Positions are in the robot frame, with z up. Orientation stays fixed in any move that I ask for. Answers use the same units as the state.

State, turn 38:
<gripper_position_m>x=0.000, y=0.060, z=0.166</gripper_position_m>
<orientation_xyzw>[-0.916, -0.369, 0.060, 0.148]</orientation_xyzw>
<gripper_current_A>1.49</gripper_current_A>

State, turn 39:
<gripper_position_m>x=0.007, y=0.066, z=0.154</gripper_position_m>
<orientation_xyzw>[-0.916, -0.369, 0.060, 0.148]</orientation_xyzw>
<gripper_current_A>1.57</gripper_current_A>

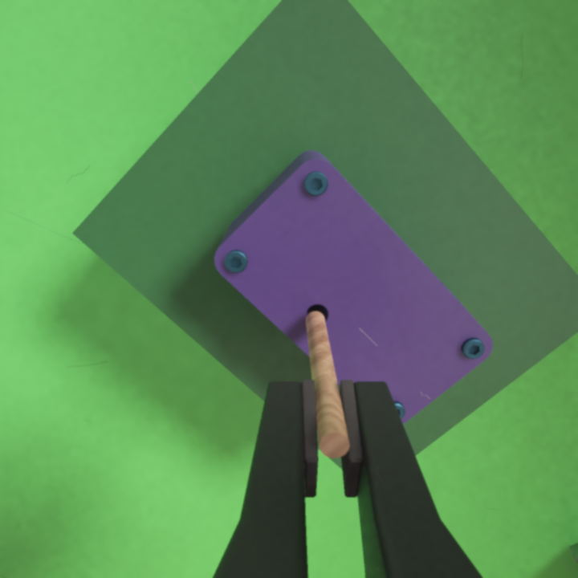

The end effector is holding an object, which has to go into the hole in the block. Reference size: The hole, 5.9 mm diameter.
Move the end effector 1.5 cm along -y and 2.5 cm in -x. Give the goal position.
x=-0.018, y=0.051, z=0.154
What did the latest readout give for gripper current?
1.57 A
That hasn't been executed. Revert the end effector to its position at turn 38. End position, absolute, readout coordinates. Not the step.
x=0.000, y=0.060, z=0.166
